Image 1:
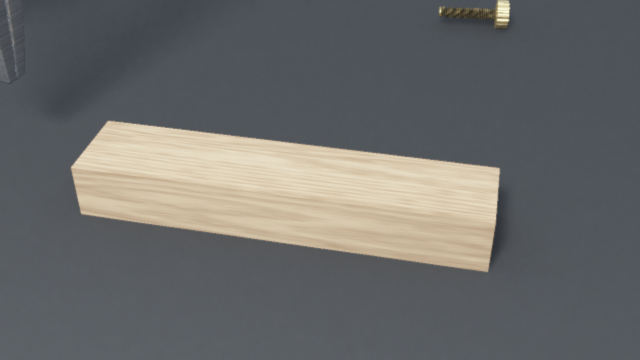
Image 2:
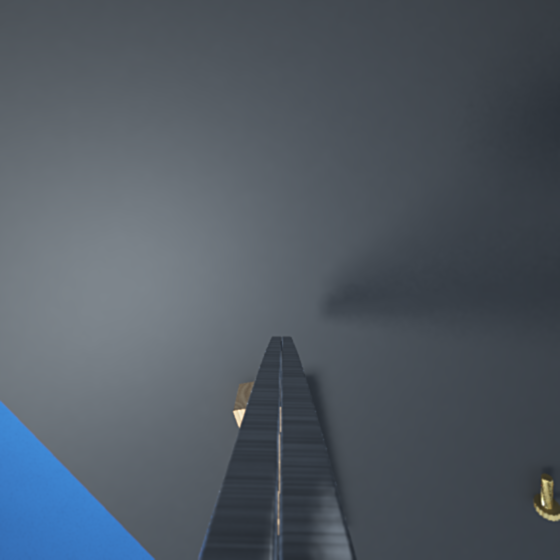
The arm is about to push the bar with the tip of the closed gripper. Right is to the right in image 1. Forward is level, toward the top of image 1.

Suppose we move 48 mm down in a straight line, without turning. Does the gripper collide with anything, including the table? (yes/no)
yes
